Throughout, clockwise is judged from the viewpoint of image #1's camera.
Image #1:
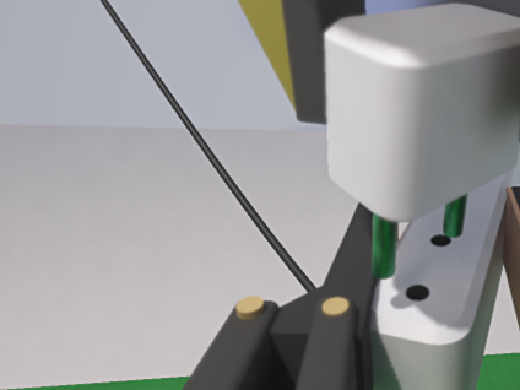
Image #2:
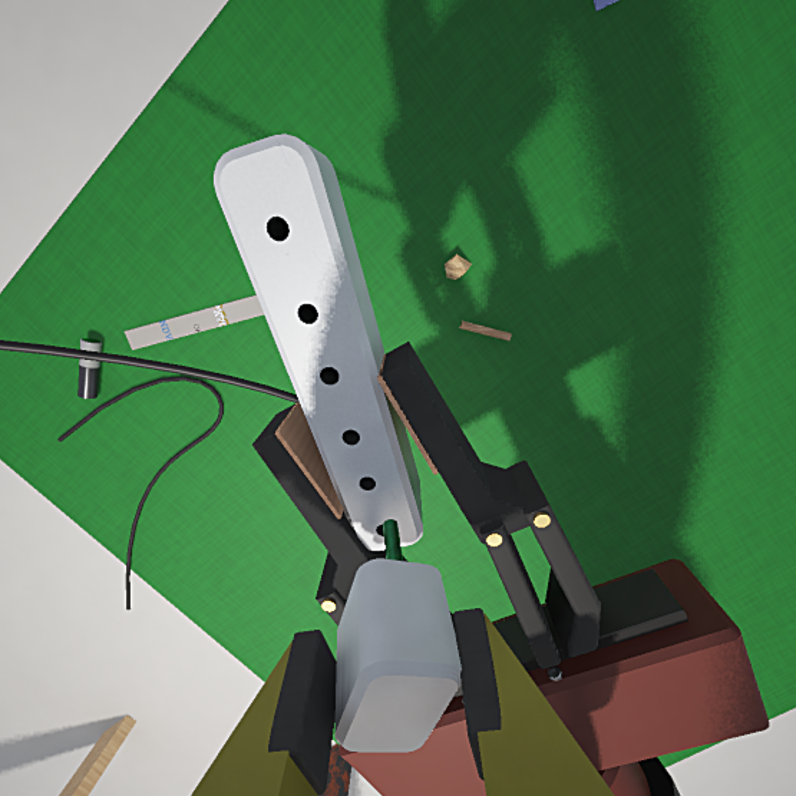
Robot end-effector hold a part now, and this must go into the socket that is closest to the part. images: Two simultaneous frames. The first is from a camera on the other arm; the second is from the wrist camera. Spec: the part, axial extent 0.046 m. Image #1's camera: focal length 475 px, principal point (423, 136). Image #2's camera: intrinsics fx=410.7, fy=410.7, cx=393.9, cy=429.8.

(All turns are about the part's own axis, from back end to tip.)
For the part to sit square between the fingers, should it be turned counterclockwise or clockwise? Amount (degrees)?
Counterclockwise, 28.7°
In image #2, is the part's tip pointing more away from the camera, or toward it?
Away
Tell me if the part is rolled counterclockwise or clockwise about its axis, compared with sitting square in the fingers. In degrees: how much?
Clockwise, 28.7°
